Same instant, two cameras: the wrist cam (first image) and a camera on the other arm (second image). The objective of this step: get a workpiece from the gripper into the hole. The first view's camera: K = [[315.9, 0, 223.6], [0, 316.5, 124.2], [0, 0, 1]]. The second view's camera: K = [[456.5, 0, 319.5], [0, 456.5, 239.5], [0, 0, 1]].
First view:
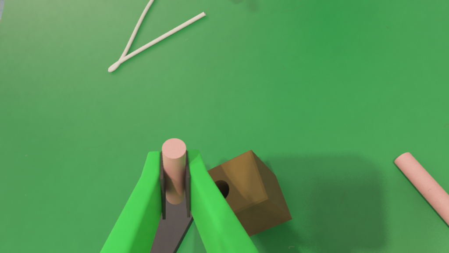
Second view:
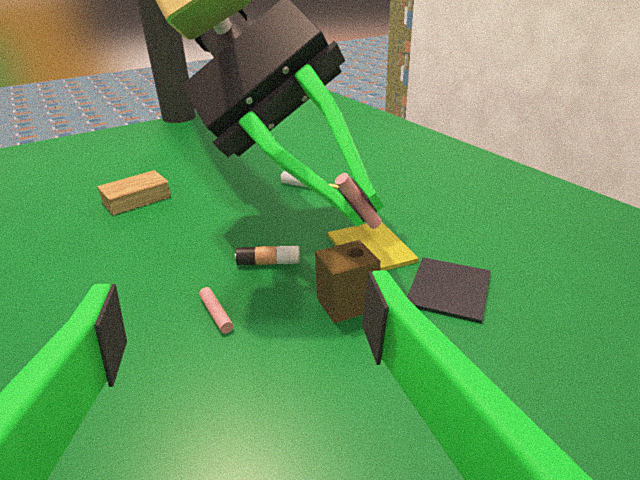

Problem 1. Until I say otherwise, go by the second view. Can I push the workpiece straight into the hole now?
Not yet. Swing the workpiece's tail end 30.2 degrees right and 14.8 degrees farther from the camera, pivoting on its tip. Shift the workpiece 12.8 mm left and 9.1 mm closer to the camera. Then slide it straight in.
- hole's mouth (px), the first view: (219, 190)
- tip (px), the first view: (175, 195)
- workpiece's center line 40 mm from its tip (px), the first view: (174, 152)
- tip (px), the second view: (375, 223)
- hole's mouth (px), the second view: (355, 252)
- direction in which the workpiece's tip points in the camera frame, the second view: [0.55, 0.60, 0.58]
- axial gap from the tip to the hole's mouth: 17.5 mm
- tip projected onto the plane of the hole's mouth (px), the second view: (374, 245)
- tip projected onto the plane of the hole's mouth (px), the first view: (194, 205)
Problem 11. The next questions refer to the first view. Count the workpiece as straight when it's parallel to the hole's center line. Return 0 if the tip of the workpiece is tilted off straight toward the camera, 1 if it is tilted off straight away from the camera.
1
